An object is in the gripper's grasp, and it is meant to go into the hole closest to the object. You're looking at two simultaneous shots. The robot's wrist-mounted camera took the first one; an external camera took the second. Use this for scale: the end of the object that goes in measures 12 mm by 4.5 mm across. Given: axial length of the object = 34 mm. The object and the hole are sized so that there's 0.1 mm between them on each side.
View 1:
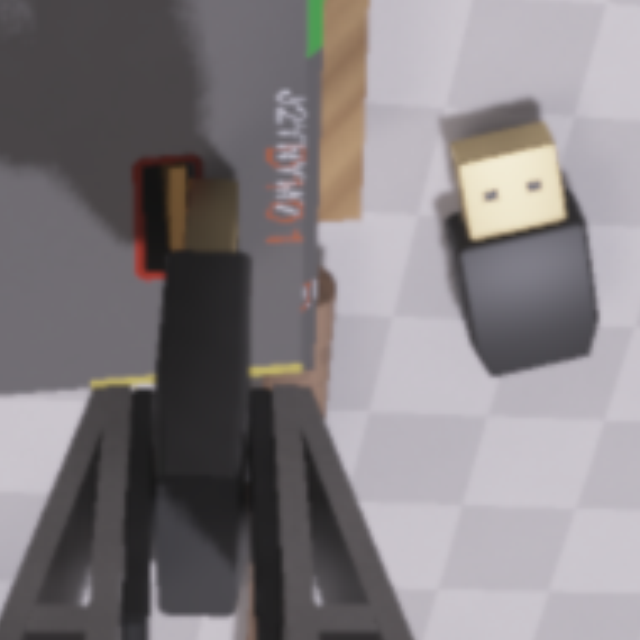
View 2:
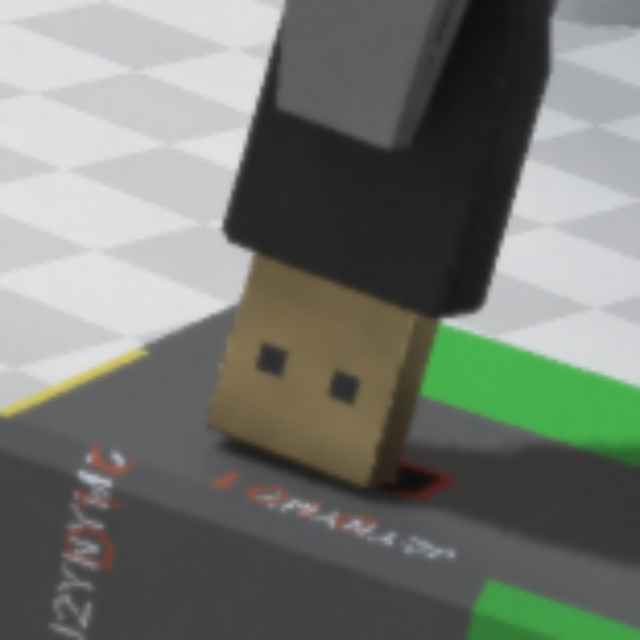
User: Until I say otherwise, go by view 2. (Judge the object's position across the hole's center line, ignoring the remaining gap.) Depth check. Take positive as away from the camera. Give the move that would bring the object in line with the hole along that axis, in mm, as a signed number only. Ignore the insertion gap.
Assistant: +3.0
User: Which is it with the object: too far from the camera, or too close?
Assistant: Too close to the camera, 3.0 mm.
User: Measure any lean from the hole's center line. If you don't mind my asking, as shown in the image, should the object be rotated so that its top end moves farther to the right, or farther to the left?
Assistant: Its top end should move 6° farther to the left.
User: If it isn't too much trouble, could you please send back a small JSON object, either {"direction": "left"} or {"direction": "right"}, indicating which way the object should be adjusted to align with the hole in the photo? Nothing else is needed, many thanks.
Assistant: {"direction": "right"}
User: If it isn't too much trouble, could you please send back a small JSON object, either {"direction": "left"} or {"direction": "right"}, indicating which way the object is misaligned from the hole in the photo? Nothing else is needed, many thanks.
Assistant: {"direction": "left"}
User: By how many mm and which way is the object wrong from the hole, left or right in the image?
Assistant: 2.9 mm left
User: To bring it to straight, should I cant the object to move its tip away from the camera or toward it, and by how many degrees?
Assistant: Tip away from the camera, 6°
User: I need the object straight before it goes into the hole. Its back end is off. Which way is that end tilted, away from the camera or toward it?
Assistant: Away from the camera.
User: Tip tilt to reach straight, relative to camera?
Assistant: 6° away from the camera.
